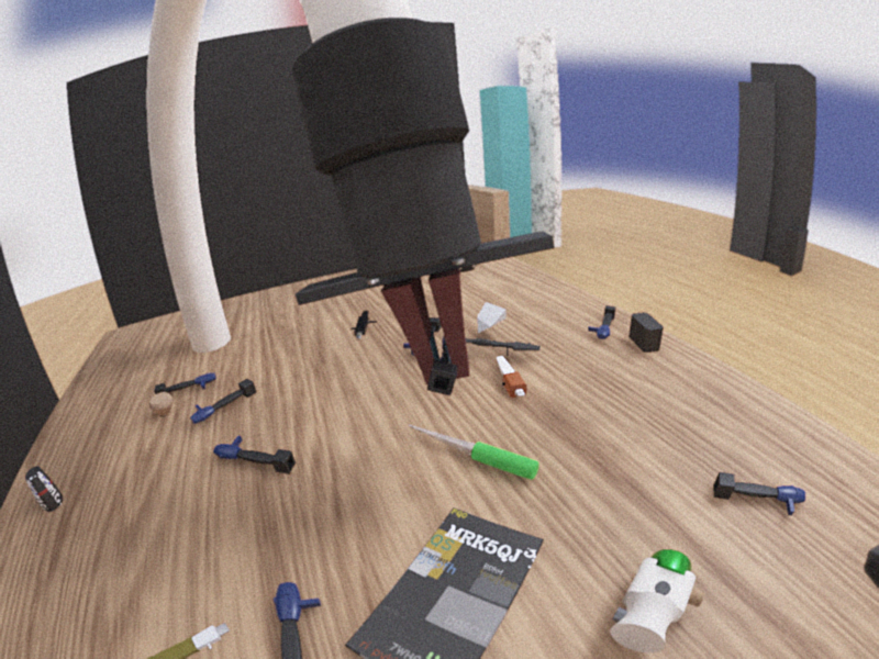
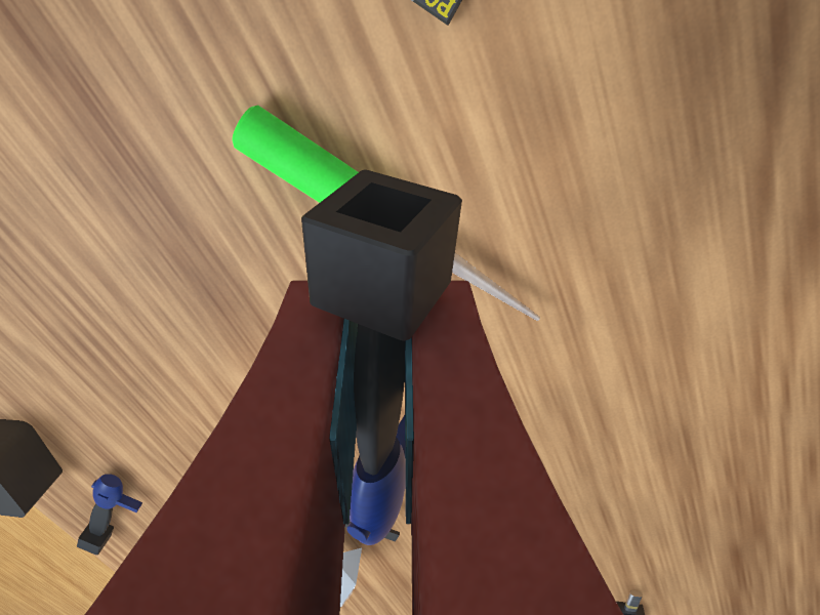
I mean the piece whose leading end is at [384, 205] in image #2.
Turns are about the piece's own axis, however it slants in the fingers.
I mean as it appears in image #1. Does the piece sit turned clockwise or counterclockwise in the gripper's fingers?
Clockwise
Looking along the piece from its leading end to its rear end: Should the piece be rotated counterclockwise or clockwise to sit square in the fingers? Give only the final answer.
Counterclockwise
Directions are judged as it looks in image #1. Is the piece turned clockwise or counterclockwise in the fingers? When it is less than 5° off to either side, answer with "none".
Clockwise
